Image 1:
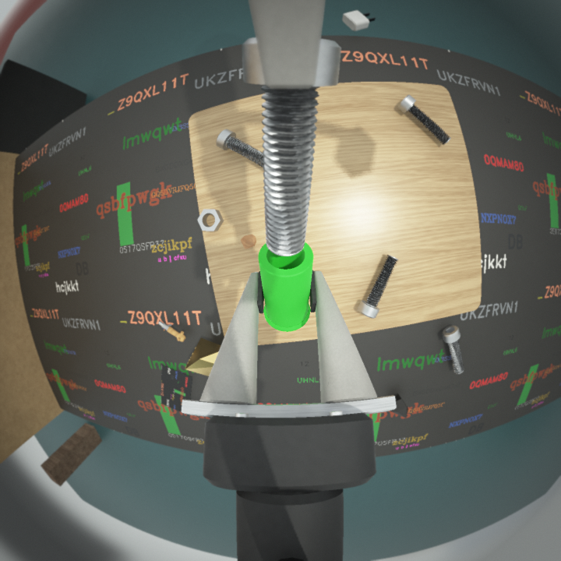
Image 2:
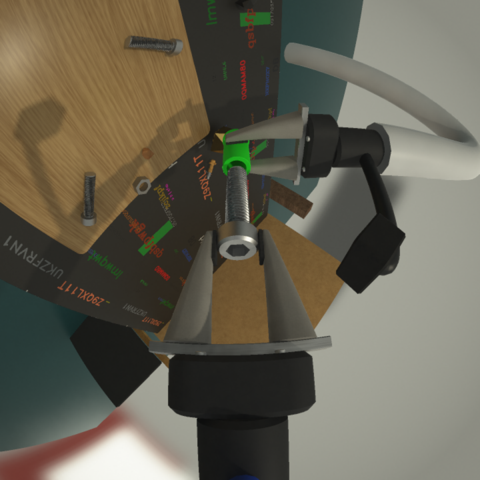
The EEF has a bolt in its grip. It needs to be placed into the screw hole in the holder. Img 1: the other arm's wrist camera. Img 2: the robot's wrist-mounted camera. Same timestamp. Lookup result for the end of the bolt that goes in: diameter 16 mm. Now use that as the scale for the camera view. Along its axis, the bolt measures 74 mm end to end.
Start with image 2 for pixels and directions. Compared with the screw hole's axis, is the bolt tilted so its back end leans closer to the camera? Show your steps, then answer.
Tip at (236, 173)
50 mm back along its center line: (237, 219)
If it were straight, that would be at (238, 221)
The difference has a component of 2.1 px closer to the camera
At about 0.97 px/mm, that's 2.1 / 0.97 = 2.2 mm
Its back end leans asin(2.2 / 50) = 3° that way, so its tip points farther from the camera
=> Yes

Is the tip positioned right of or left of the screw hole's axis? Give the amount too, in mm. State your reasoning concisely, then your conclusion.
Tip at (236, 173), screw hole at (236, 168)
Gap along the axis ≈ 6.9 mm
Pushed straight in, it lands at (236, 168)
Its miss has a component of 0.1 px right
Scale that way ≈ 1.21 px/mm
Offset = 0.1 / 1.21 = 0.1 mm
=> 0.1 mm right
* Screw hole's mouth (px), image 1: (285, 254)
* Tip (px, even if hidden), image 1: (285, 243)
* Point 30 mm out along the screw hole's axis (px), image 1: (284, 194)
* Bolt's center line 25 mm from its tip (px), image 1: (287, 190)
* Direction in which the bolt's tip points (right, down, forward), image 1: [-0.01, 0.61, 0.79]
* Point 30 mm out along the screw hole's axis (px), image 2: (237, 192)
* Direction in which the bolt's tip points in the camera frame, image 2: [-0.02, -0.81, 0.59]
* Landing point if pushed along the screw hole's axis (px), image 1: (285, 254)
